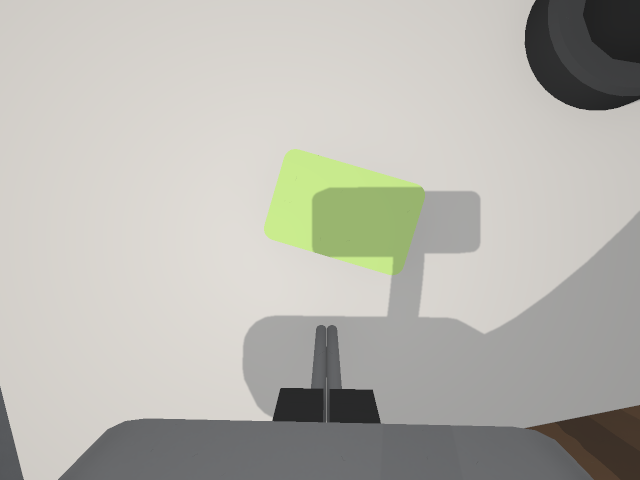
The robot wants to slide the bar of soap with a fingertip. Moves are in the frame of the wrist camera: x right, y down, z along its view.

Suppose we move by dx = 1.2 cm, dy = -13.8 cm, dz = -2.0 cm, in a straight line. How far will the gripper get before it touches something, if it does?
About 4.2 cm
